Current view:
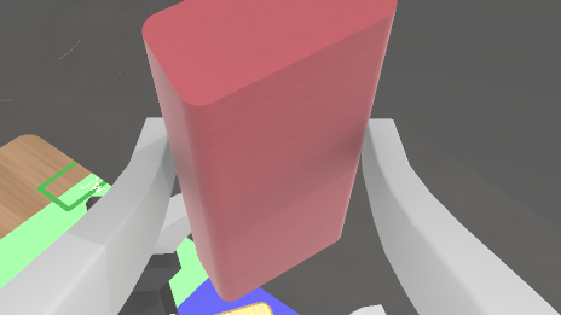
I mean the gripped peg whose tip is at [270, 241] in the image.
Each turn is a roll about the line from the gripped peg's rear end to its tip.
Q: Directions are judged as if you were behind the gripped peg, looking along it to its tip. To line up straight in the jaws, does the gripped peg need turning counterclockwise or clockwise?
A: Clockwise
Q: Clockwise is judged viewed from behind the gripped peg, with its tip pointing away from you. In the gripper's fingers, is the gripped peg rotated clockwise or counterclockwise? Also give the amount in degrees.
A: Counterclockwise, 31°
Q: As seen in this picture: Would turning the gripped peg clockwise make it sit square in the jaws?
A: Yes
